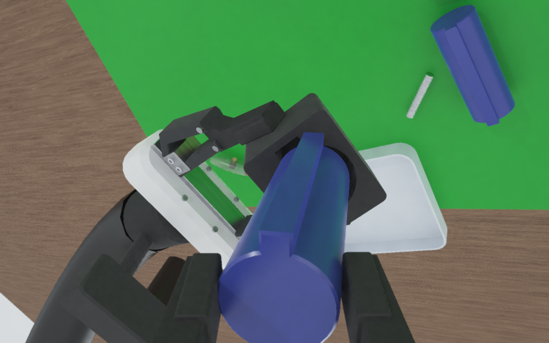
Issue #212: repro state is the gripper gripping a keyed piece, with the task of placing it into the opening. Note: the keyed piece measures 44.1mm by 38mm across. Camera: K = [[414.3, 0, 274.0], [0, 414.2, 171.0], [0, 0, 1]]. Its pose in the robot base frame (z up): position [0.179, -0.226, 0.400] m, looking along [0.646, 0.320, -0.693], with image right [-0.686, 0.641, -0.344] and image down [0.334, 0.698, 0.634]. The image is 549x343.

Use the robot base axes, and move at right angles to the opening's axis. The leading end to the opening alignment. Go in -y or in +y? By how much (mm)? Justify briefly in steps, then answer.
Move right ≈ 1.3 mm, along [-0.81, 0.39, -0.45]
Move away from the camera ≈ 5.1 mm, along [0.34, 0.92, 0.19]
y: 1.3 × 0.39 + 5.1 × 0.92 = 5.2 mm
Final answer: +y, 5.2 mm
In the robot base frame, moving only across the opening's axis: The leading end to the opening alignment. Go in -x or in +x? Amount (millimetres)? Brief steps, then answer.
Move right ≈ 1.3 mm, along [-0.81, 0.39, -0.45]
Move away from the camera ≈ 5.1 mm, along [0.34, 0.92, 0.19]
x: 1.3 × -0.81 + 5.1 × 0.34 = 0.7 mm
Final answer: +x, 0.7 mm
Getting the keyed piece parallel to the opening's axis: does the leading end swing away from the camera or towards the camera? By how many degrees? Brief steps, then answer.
Leading end at [312, 178]
50 mm back along its center line: [299, 224]
If it were straight, that would be at [326, 227]
The difference has a component of 9.1 px towards the camera
At about 2.09 px/mm, that's 9.1 / 2.09 = 4.4 mm
Its rear end leans asin(4.4 / 50) = 5° that way, so its leading end points away from the camera
Final answer: Towards, 5°
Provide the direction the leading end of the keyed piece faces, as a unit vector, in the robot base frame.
[0.33, 0.16, -0.93]
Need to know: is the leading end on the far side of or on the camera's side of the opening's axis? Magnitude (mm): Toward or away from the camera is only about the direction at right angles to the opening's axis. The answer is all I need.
Camera's side, 5.1 mm
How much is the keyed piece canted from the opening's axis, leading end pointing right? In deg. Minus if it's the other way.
12
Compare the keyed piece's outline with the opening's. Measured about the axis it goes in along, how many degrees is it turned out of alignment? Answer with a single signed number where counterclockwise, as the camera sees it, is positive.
-37 degrees
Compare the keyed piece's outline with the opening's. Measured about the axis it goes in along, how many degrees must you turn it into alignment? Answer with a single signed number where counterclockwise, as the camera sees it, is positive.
+37 degrees
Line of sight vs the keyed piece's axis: 23°
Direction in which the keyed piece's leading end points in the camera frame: [0.19, -0.37, 0.91]
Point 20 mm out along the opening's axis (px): [321, 199]
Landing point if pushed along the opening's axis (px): [311, 175]
